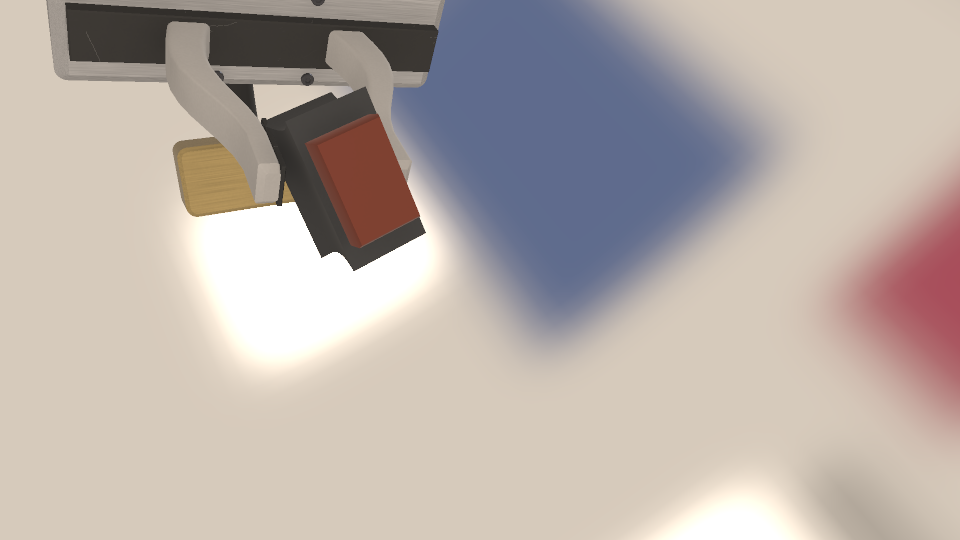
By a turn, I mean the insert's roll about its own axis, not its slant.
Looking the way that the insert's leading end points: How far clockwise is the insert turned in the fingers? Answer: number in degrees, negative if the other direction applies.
23
